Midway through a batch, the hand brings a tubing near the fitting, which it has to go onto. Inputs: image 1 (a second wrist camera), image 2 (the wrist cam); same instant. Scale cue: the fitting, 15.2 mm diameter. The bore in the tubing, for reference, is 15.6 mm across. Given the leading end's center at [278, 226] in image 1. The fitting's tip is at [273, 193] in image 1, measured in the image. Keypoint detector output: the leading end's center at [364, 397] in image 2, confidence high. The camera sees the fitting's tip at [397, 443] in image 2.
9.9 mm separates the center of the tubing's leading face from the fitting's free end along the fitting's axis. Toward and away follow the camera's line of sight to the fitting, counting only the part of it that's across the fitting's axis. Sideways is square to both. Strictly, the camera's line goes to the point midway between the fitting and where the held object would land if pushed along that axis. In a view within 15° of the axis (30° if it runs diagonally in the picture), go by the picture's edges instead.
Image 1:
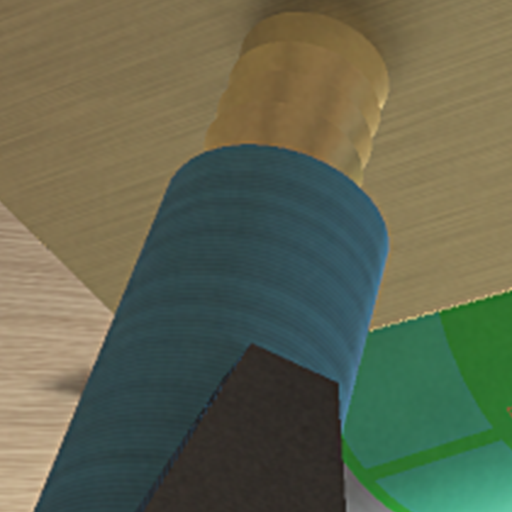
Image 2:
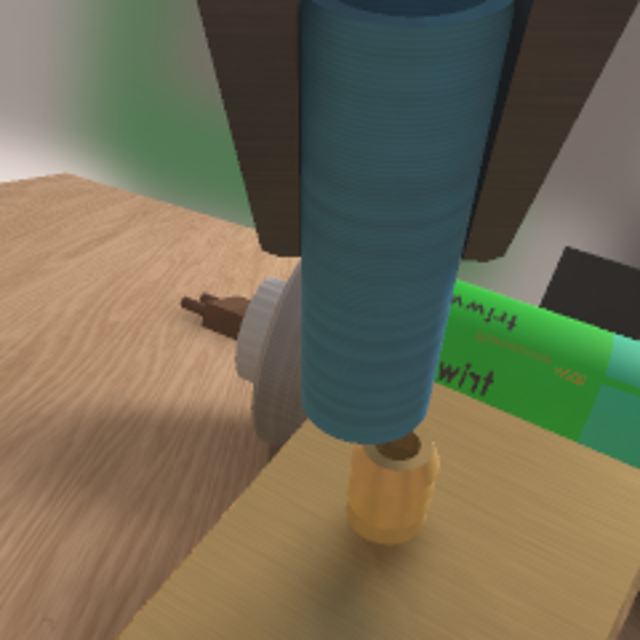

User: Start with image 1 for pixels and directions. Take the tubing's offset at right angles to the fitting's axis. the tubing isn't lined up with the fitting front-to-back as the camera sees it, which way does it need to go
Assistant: back, away from the camera
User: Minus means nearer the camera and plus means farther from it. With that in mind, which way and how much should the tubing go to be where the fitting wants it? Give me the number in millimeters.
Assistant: +6 mm
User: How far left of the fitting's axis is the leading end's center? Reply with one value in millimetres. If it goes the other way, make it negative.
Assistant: -1
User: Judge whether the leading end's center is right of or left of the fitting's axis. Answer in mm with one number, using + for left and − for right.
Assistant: -1
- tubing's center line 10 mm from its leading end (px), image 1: [251, 307]
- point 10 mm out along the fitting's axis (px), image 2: [405, 398]
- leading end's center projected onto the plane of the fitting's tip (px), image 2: [360, 441]
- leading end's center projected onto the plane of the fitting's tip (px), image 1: [302, 153]
